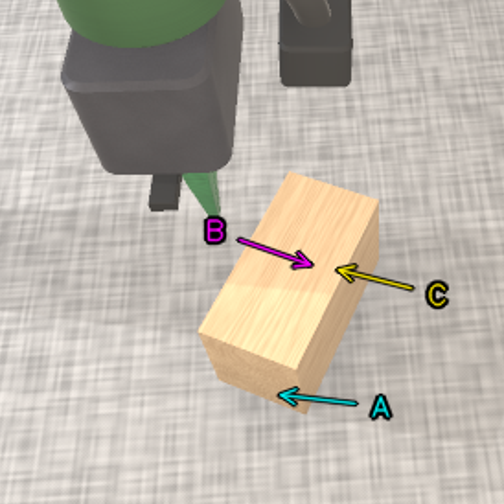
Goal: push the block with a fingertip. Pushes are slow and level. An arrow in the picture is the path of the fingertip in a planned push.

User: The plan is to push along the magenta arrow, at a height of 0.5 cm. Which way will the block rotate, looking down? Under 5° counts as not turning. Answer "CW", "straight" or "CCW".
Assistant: CW
